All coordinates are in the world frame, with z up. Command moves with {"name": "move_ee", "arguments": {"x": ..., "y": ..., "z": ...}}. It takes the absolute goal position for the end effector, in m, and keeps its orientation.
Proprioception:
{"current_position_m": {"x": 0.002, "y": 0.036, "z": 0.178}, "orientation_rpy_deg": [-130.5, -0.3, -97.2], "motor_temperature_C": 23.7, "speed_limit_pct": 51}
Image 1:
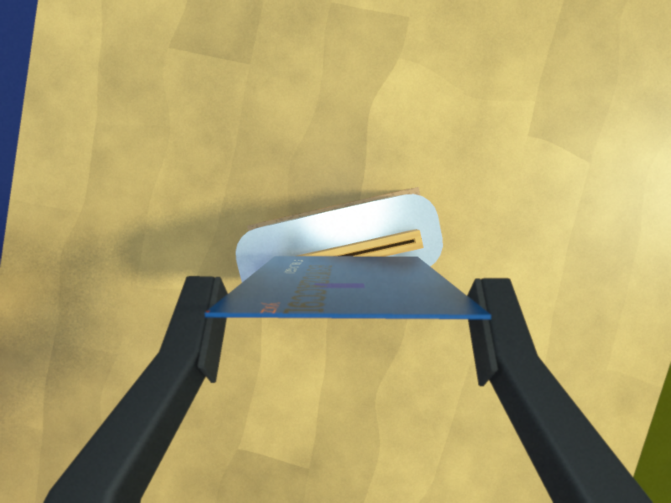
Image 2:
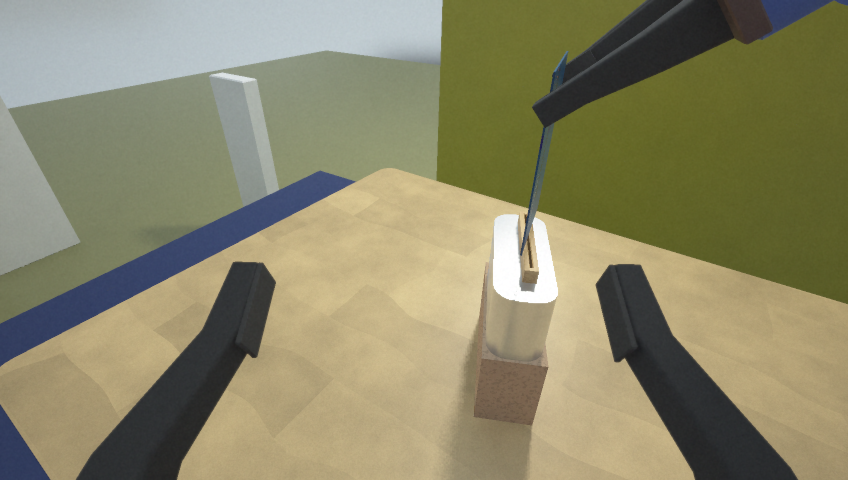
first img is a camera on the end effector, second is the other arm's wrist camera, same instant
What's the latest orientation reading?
[-130.5, -0.3, -97.2]
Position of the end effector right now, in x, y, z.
{"x": 0.002, "y": 0.036, "z": 0.178}
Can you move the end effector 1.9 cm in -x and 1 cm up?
{"name": "move_ee", "arguments": {"x": -0.017, "y": 0.036, "z": 0.188}}
